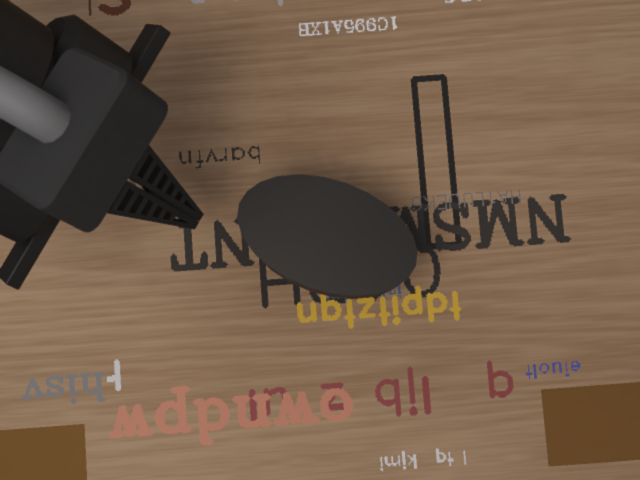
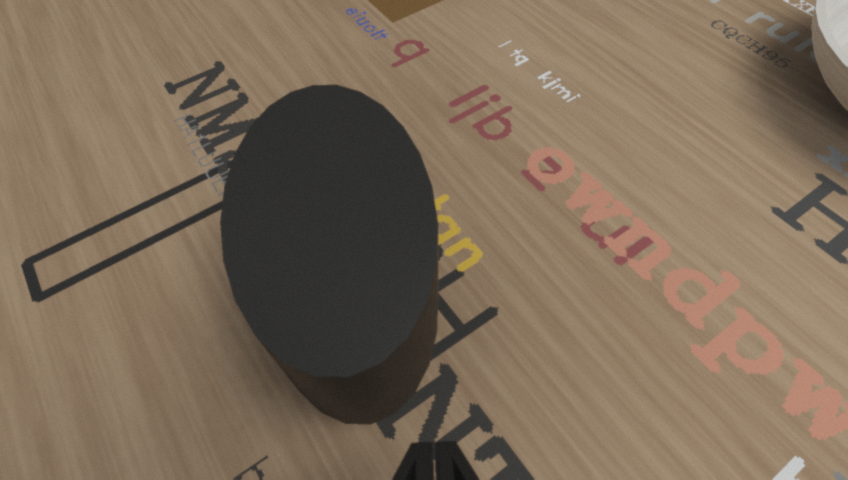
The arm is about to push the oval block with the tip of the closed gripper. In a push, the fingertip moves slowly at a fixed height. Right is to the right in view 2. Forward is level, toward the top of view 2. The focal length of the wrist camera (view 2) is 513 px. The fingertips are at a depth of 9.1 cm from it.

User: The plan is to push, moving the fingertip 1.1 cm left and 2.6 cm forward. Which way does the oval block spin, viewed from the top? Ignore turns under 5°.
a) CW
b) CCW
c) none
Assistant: c
